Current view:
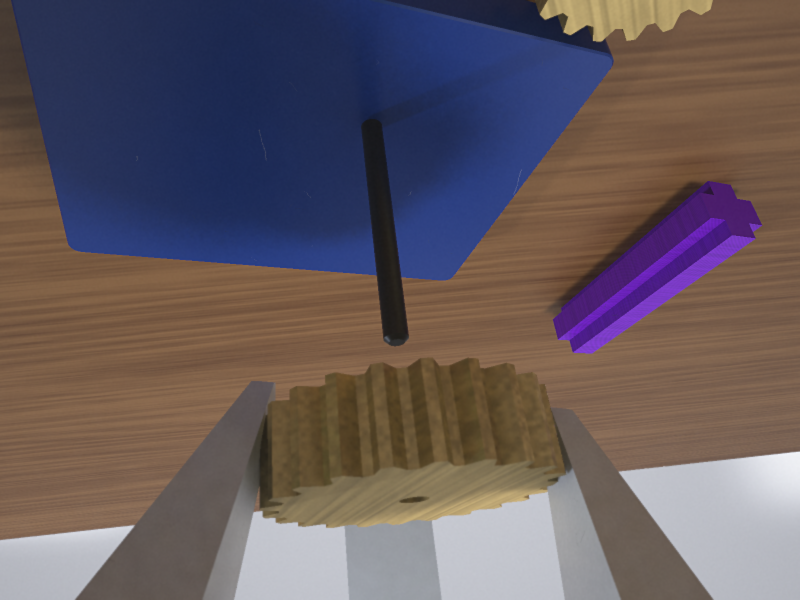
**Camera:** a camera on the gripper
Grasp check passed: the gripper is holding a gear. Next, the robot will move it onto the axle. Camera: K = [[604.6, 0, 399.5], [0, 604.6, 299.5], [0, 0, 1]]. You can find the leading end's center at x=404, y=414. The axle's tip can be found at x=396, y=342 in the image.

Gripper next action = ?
Shift the gear 2.6 mm toward the camera. Then push it straight on.
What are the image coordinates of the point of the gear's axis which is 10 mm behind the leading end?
x=410, y=468
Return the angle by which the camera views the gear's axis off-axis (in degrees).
72
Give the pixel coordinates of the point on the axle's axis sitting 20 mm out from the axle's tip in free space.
x=408, y=444
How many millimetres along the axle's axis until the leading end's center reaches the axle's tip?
13.6 mm
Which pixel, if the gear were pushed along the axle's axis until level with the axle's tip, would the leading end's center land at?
x=396, y=348
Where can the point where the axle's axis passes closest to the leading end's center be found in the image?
x=404, y=410
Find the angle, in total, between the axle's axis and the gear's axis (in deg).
0
